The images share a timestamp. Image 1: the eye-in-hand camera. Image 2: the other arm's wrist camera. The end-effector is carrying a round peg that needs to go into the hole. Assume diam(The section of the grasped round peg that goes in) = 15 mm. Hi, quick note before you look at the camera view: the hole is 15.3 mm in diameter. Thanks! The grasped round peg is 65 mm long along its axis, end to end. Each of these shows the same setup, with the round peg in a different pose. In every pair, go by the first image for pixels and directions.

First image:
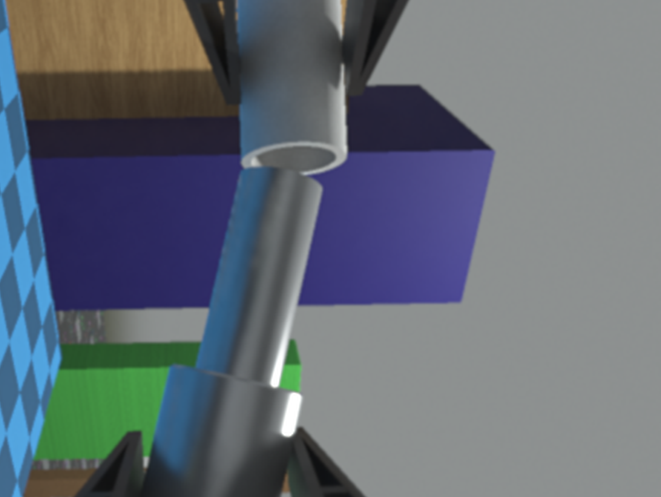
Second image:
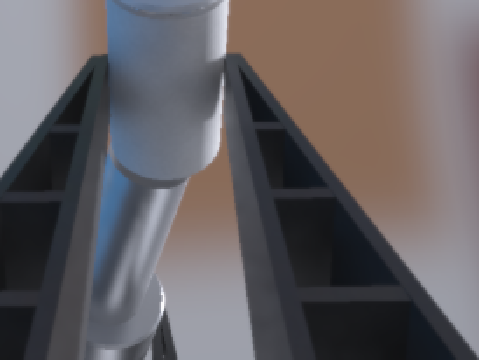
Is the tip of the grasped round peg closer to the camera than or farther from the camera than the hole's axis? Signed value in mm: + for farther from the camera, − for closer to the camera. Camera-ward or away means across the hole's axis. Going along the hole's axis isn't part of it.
0
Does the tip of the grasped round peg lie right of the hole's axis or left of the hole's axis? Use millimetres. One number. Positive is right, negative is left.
-2
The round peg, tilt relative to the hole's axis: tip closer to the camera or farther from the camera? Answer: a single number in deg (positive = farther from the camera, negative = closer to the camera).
3
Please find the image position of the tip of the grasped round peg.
(280, 182)
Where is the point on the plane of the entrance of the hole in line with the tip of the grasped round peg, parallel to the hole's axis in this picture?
(280, 160)
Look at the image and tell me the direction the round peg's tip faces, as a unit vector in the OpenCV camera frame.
[0.22, -0.97, 0.07]

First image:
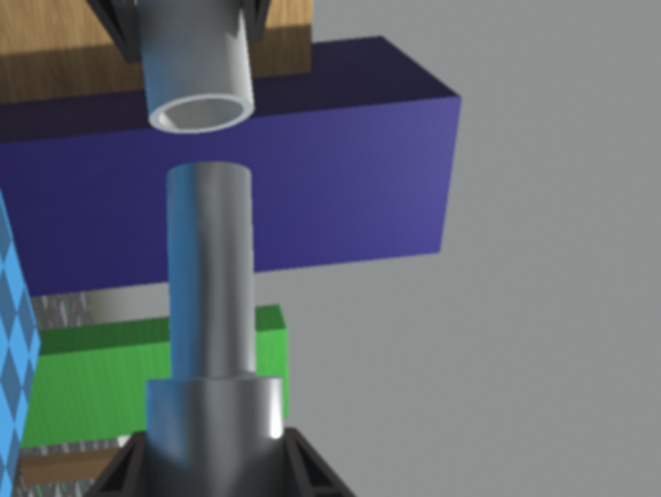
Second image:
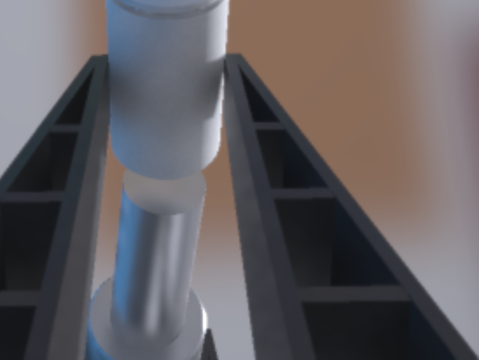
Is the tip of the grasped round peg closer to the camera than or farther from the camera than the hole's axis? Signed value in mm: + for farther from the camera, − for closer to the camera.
0
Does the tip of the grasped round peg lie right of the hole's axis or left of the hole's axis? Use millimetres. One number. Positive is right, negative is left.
0
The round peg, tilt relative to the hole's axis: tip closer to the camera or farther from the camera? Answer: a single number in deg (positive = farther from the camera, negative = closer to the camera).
3
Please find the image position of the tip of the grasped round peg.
(208, 175)
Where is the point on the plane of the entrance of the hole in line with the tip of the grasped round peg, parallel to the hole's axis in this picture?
(201, 114)
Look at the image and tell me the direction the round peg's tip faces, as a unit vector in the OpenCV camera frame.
[-0.03, -1.00, 0.06]
